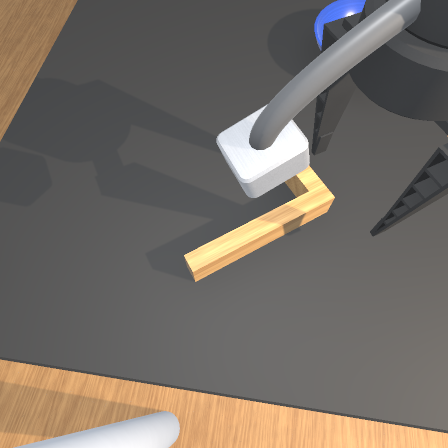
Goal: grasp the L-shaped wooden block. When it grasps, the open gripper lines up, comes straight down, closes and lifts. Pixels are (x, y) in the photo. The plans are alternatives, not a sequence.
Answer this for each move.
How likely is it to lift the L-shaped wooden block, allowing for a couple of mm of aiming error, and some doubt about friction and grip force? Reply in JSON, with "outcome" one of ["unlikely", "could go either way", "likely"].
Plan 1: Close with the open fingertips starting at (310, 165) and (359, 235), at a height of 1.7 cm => {"outcome": "unlikely"}
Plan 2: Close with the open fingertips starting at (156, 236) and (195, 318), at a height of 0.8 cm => {"outcome": "unlikely"}
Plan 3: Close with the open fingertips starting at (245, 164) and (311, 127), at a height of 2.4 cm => {"outcome": "likely"}
